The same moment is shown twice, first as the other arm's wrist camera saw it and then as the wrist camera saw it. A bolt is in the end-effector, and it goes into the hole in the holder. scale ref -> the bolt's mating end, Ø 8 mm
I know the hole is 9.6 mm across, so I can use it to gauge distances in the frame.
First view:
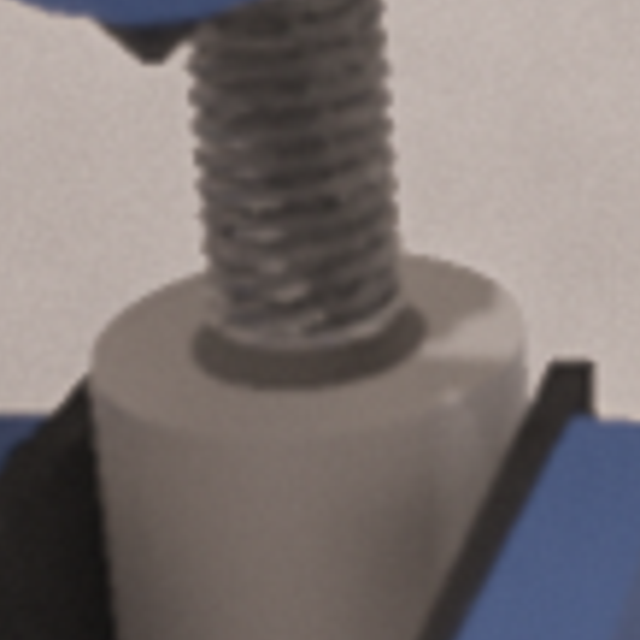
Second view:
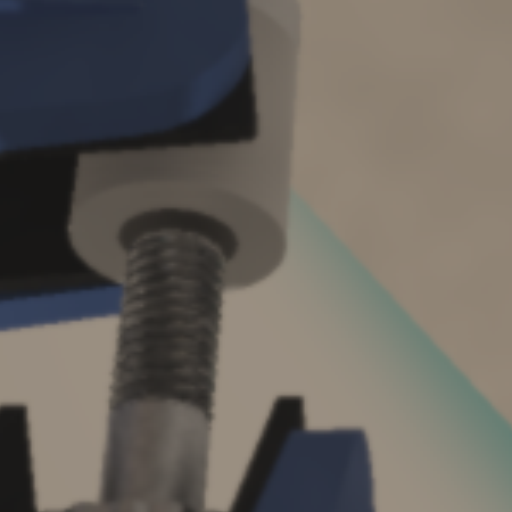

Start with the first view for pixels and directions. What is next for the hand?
It's lined up and straight, so push it straight in.
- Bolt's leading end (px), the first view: (307, 310)
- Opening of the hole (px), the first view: (309, 337)
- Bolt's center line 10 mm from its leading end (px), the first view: (289, 78)
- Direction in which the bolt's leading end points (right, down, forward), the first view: [0.00, 0.94, 0.35]
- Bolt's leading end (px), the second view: (177, 254)
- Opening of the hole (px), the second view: (178, 241)
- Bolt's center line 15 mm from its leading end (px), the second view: (159, 422)
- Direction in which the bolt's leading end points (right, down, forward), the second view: [-0.01, -0.83, 0.55]
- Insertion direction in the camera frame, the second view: [-0.01, -0.83, 0.55]
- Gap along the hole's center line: 1.2 mm
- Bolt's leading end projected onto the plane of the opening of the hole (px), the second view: (178, 241)
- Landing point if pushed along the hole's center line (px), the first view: (309, 337)
